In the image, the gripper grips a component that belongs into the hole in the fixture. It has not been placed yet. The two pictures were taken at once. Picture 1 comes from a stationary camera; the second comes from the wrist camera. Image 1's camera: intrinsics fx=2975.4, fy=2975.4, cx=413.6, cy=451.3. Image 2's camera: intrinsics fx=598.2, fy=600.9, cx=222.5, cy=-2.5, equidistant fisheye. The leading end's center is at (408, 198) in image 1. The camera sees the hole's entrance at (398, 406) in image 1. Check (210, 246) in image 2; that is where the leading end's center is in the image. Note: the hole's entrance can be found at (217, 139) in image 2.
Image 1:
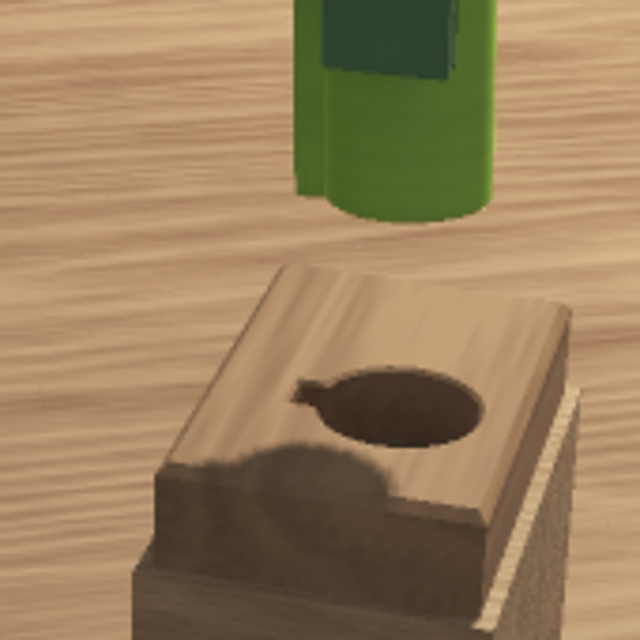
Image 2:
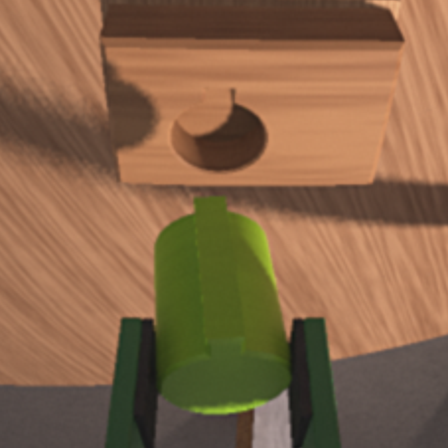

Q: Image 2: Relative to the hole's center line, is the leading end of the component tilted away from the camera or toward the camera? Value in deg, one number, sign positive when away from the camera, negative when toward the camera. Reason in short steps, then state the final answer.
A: If it were straight, the component would be seen about 53° from end-on
It's seen about 49° from end-on
Its back end leans 53 - 49 = 4° toward the camera, so its leading end points away from the camera
=> 4
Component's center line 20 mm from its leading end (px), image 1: (409, 84)
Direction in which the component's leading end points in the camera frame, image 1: [-0.01, 0.92, 0.39]
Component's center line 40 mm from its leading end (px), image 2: (225, 383)
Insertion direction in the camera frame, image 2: [0.00, -0.49, 0.87]
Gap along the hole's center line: 40.9 mm
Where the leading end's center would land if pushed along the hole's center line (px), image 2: (212, 139)
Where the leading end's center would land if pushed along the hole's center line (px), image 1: (396, 410)
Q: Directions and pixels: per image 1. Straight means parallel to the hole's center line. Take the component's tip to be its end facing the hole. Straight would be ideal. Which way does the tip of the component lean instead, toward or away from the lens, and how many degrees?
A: Toward the lens, 6°
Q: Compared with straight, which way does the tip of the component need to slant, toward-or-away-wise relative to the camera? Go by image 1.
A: Away from the camera
